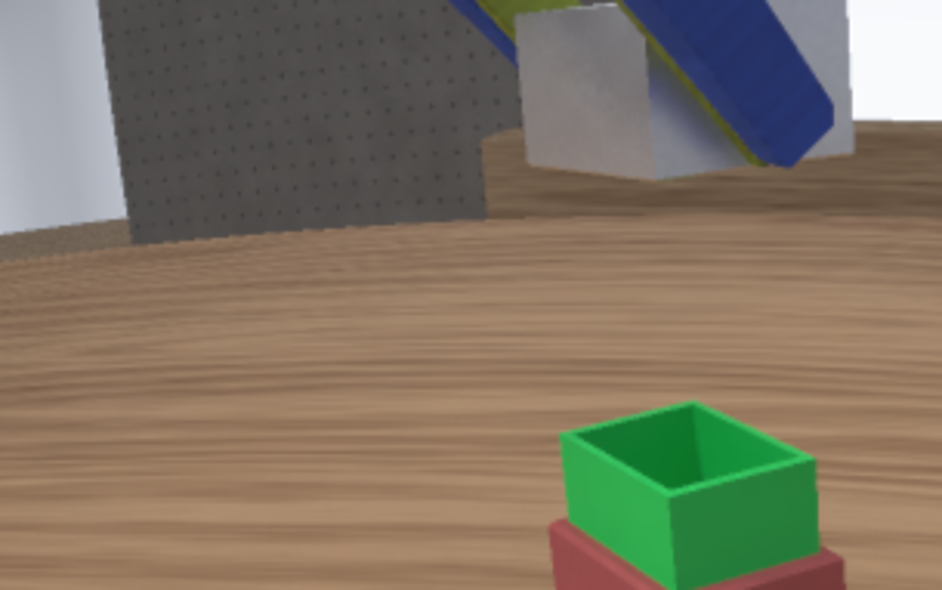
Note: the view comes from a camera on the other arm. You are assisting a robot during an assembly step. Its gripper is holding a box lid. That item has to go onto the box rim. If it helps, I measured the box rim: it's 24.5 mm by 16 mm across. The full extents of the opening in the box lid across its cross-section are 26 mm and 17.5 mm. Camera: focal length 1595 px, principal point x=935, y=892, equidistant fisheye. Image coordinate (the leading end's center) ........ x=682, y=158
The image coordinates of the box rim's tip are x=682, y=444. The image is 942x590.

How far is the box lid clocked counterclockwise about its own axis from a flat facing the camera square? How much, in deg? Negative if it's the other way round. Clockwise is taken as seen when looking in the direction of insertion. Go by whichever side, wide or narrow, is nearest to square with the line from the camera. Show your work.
Across its leading end, its midline runs from x=586, y=173 to x=773, y=146
Square to the camera, that would run from x=577, y=169 to x=788, y=150
So it's rolled about 27° counterclockwise
Answer: 27
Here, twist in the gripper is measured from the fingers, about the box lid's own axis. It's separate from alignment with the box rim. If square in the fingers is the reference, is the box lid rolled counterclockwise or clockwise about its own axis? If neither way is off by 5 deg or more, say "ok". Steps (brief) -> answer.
Across its leading end, its midline runs from x=586, y=173 to x=773, y=146
Square in the fingers, that would run from x=586, y=174 to x=773, y=146
So it's rolled about 0°
Answer: ok
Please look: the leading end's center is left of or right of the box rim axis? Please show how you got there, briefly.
Leading end at x=682, y=158, box rim at x=682, y=444
Gap along the axis ≈ 28.7 mm
Pushed straight on, it lands at x=699, y=440
Its miss has a component of 17.9 px right
Scale that way ≈ 10.04 px/mm
Offset = 17.9 / 10.04 = 1.8 mm
Answer: right
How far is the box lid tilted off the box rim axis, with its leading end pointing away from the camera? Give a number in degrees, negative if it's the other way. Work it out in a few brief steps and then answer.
If it were straight, the box lid would be seen about 81° from end-on
It's seen about 84° from end-on
Its rear end leans 84 - 81 = 3° farther from the camera, so its leading end points closer to the camera
Answer: -3
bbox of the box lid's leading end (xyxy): [527, 139, 854, 183]
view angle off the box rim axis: 71 deg
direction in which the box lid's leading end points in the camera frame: [0.03, 0.84, 0.55]
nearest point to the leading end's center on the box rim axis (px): x=663, y=161
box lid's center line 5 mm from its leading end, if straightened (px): x=680, y=107
